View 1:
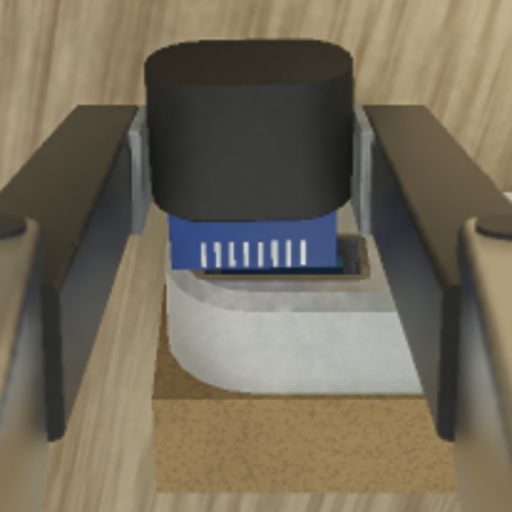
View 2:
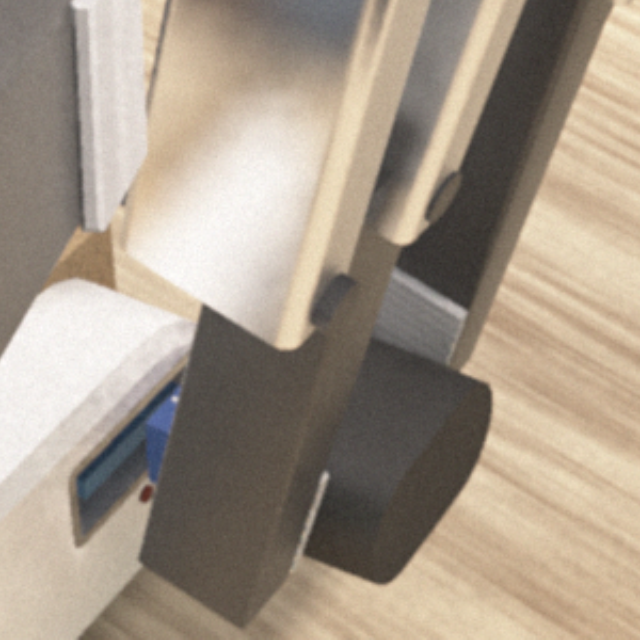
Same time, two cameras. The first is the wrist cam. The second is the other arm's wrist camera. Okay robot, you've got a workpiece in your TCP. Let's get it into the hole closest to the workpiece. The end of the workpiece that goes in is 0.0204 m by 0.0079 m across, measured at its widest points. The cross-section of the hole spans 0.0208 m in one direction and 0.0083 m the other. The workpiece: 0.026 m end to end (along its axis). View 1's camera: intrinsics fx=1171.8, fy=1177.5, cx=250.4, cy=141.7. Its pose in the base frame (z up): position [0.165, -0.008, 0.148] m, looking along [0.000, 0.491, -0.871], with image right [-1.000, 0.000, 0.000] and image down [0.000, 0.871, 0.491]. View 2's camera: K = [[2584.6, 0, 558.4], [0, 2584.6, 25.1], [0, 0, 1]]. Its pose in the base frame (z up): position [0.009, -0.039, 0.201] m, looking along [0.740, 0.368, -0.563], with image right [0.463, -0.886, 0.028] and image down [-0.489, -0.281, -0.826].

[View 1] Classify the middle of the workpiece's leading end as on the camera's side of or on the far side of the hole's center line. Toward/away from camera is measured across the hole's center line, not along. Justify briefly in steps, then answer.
View 1: leading end at (253, 251), hole at (281, 256)
View 2: leading end at (203, 388), hole at (140, 443)
Let g be the gap along the axis, d the offset away from view 1's camera, and s the offset to the right in view 1
s ≈ -3.6 mm
In view 1 it looks 0.5 mm out along the axis: 0.82 g + 0.57 d + 0.01 s = 0.5
In view 2 it looks -7.2 mm across the axis (down is positive): 0.65 d + 0.76 s = -7.2
Solving: g = 5.4 mm, d = -6.9 mm
So: camera's side

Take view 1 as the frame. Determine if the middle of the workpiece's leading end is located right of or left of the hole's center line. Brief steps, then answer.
Leading end at (253, 251), hole at (281, 256)
Gap along the axis ≈ 5.4 mm
Pushed straight in, it lands at (253, 286)
Its miss has a component of 27.8 px left
Scale that way ≈ 7.62 px/mm
Offset = 27.8 / 7.62 = 3.6 mm
So: left

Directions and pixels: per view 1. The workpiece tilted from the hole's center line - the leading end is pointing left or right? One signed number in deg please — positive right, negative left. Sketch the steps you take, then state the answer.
Leading end at (253, 251)
20 mm back along its center line: (249, 108)
If it were straight, that would be at (253, 111)
The difference has a component of 4.2 px left
At about 8.45 px/mm, that's 4.2 / 8.45 = 0.5 mm
Its back end leans asin(0.5 / 20) = 1° that way, so its leading end points right
So: +1

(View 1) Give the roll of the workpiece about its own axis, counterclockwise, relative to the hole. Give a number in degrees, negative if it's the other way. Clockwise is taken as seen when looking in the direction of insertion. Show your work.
Across its leading end, its midline runs from (173, 253) to (334, 250)
Matched to the hole, that would run from (173, 253) to (334, 250)
So it's rolled about 0°
So: 0

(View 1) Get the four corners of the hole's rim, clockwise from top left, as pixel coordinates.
(205, 239), (357, 239), (362, 274), (202, 274)

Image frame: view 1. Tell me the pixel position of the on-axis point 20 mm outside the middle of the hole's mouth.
(283, 124)

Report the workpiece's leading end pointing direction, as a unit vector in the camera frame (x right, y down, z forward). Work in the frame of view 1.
[0.02, 0.89, 0.46]

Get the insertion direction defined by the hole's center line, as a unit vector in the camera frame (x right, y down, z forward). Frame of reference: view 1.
[0.00, 0.87, 0.49]

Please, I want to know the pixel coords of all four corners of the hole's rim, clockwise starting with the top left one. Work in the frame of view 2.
(197, 351), (201, 411), (81, 538), (74, 476)

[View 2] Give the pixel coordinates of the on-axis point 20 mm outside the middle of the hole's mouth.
(309, 512)

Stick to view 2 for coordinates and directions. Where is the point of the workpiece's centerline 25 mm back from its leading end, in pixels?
(424, 477)

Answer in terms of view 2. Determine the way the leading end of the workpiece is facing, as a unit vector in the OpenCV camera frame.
[-0.90, -0.30, 0.33]

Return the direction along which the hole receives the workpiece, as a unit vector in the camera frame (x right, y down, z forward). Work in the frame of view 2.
[-0.89, -0.28, 0.37]

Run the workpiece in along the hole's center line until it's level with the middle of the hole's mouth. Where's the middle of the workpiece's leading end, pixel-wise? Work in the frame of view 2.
(158, 370)

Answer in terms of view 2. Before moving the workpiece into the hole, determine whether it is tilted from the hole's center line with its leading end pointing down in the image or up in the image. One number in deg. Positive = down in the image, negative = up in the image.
0
